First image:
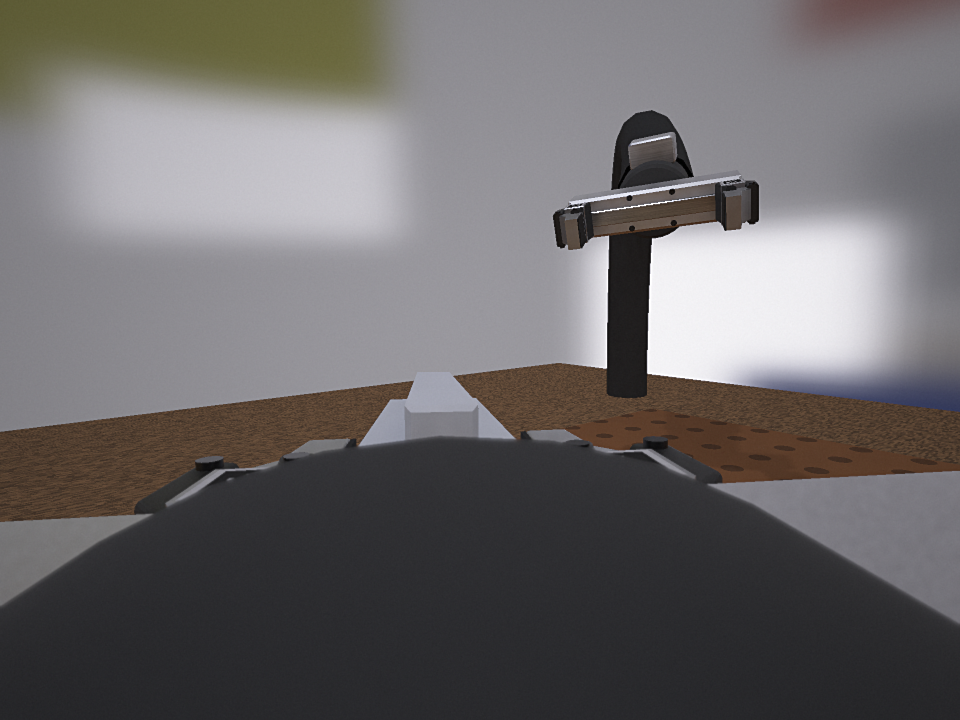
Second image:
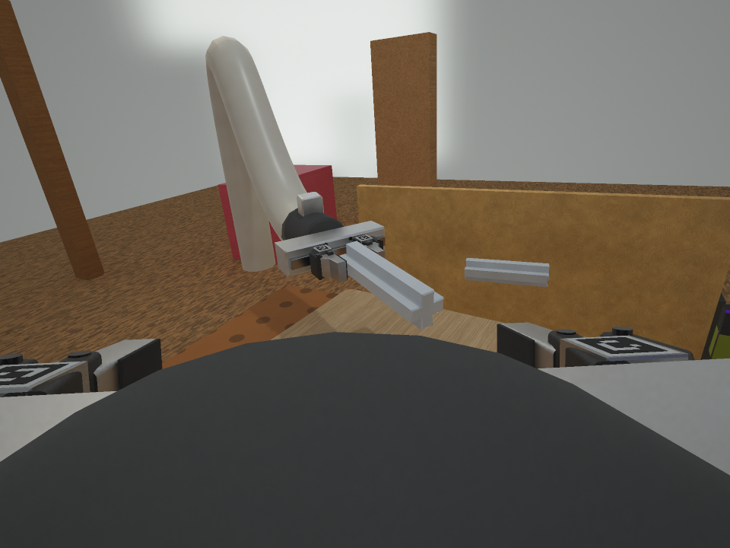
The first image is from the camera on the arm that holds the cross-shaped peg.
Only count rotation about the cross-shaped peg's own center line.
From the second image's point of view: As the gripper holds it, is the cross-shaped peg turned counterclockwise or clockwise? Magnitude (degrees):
Counterclockwise, 1°
